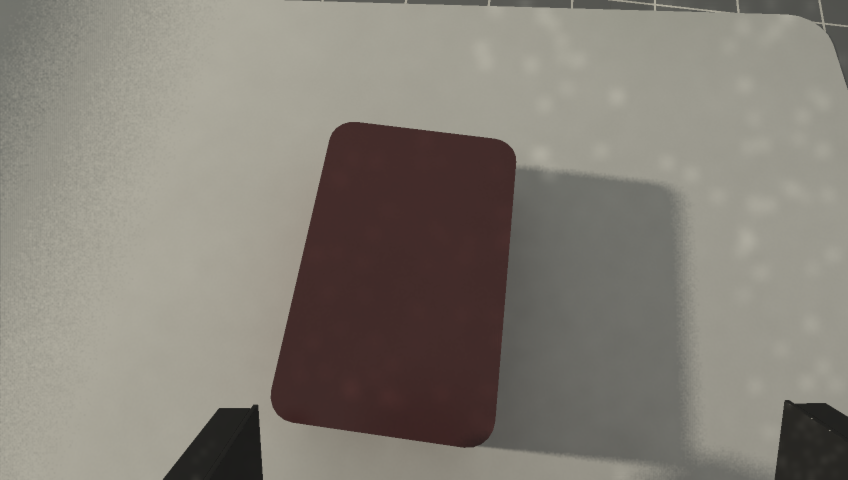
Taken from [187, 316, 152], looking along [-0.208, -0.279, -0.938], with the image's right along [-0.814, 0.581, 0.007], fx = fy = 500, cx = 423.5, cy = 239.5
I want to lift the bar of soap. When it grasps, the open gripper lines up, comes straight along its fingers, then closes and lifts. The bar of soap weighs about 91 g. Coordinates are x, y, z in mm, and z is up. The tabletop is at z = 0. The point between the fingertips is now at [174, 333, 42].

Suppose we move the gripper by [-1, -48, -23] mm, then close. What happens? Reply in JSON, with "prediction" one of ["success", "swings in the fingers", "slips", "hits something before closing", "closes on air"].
{"prediction": "success"}

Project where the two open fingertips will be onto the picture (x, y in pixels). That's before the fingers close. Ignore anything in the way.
[203, 293] and [585, 291]

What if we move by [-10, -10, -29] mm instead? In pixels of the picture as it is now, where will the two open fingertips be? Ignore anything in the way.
[308, 394] and [699, 391]

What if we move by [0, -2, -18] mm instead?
[279, 442] and [719, 438]
